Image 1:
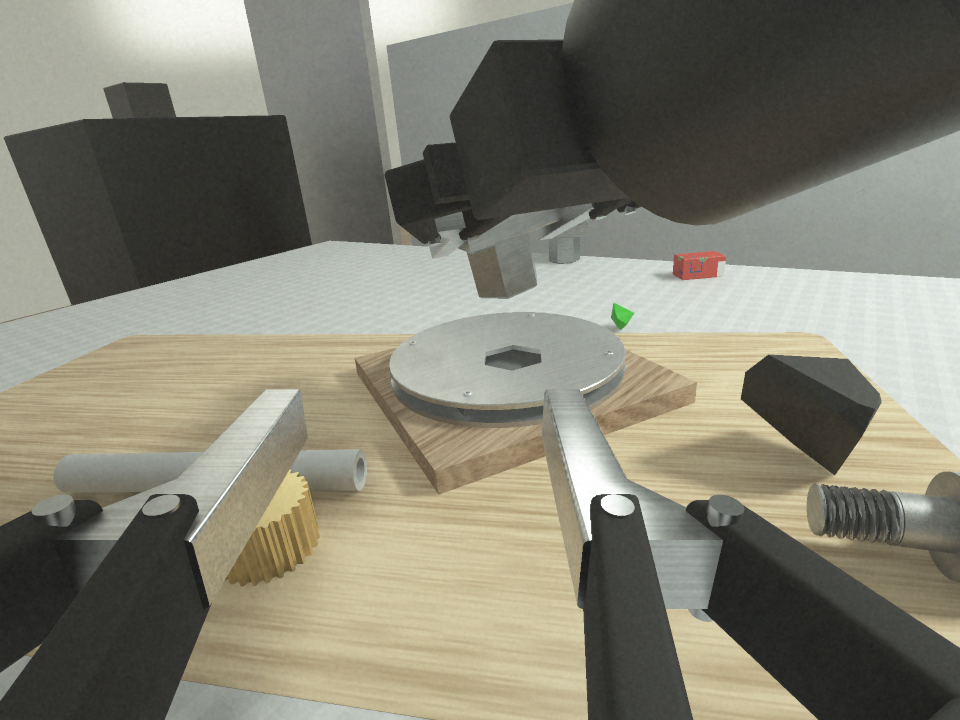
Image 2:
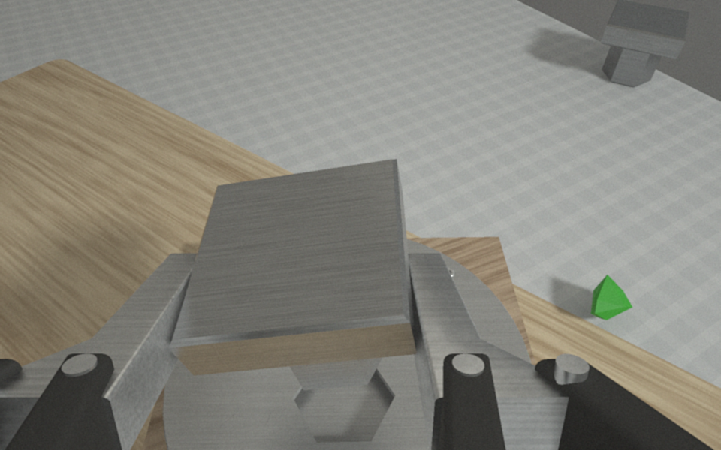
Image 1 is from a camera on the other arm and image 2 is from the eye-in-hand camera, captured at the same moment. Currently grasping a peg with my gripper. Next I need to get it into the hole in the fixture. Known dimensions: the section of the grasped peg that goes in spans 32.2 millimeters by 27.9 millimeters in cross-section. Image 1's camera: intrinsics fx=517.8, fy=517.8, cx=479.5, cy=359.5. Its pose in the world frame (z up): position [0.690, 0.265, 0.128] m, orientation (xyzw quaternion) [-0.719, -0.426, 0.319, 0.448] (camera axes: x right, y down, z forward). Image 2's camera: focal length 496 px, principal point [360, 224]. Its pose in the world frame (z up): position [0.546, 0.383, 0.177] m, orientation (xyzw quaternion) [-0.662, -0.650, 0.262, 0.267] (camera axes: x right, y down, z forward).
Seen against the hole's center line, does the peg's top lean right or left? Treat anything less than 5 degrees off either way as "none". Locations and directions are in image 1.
left
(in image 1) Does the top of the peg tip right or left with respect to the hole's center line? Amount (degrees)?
left, 10 degrees
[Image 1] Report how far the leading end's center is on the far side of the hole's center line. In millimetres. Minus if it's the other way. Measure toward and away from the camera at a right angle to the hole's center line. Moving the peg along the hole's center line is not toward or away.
-2
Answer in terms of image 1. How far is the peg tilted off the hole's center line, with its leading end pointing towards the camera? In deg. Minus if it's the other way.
-5
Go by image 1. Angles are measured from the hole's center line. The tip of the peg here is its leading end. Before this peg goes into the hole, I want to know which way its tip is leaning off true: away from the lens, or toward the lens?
Away from the lens
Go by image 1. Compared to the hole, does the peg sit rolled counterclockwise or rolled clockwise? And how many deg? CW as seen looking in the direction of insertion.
clockwise, 1 degree
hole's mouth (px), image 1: [512, 357]
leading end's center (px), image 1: [508, 287]
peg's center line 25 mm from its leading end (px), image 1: [496, 237]
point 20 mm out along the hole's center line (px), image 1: [510, 320]
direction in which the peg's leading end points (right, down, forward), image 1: [0.25, 0.86, 0.46]
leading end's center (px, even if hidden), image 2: [338, 340]
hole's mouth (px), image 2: [344, 396]
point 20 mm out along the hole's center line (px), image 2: [342, 366]
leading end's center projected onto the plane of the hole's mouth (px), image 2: [341, 400]
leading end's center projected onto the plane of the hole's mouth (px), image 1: [512, 358]
